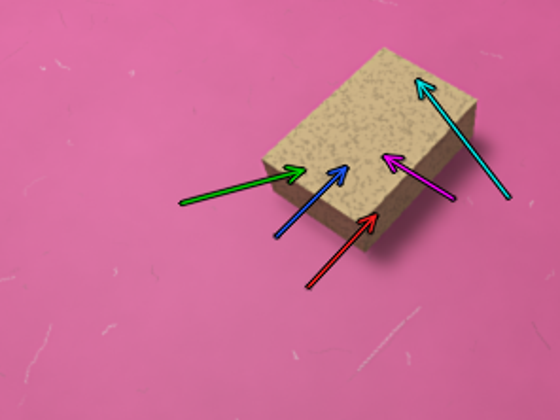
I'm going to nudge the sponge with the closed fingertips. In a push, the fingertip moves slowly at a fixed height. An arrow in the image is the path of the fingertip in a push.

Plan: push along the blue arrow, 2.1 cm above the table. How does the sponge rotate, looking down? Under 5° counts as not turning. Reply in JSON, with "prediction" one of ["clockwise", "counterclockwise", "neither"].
{"prediction": "neither"}
